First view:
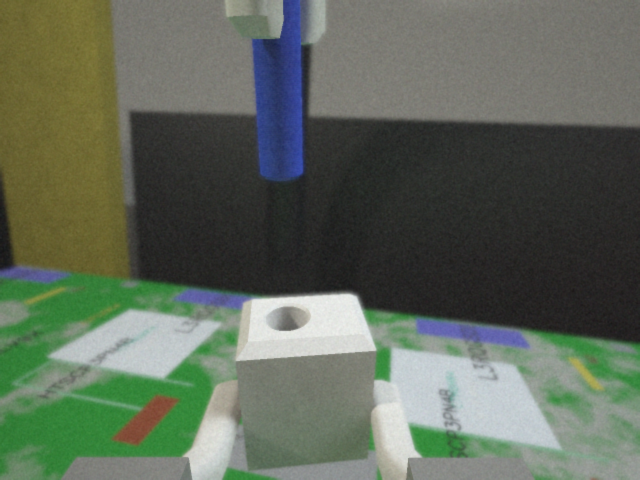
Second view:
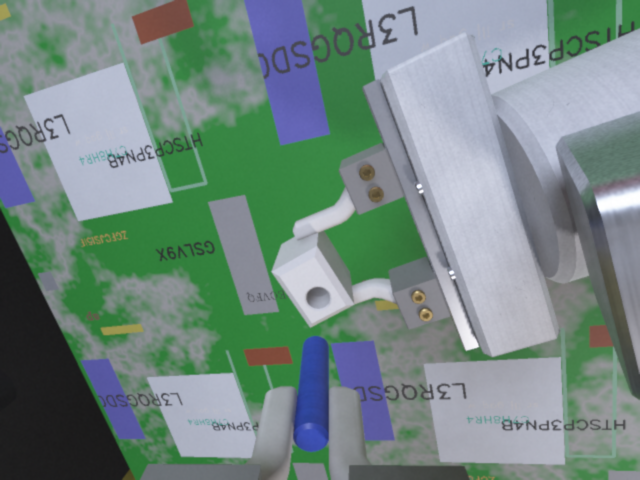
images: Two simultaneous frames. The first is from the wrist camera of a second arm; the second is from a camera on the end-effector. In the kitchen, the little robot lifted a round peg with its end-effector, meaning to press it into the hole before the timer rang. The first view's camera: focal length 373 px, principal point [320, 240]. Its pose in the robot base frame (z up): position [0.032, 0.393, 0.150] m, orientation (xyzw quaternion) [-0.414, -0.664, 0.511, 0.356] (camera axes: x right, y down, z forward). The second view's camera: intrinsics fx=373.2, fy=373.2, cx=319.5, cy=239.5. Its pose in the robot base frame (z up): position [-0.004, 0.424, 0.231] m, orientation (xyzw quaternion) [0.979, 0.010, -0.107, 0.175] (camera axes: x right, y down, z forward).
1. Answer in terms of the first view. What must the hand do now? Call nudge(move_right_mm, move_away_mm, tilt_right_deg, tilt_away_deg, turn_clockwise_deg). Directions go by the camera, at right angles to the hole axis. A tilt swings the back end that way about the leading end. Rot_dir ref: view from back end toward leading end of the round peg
nudge(-0.1, 0.2, 0, 0, 0)
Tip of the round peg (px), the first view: [281, 176]
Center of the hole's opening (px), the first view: [286, 316]
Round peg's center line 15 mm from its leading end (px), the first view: [278, 80]
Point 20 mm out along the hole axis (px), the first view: [283, 223]
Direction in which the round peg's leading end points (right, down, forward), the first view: [0.00, 0.91, 0.41]
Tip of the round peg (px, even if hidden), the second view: [315, 345]
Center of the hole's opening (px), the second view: [318, 298]
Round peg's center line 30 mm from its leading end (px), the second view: [311, 432]
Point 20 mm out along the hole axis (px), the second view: [316, 329]
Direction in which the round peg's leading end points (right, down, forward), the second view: [0.02, -0.31, 0.95]
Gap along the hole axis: 28.6 mm
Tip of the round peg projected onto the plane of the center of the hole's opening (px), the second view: [318, 298]
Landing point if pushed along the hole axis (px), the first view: [287, 316]

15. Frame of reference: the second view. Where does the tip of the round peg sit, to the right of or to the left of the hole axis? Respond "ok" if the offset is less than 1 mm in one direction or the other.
ok
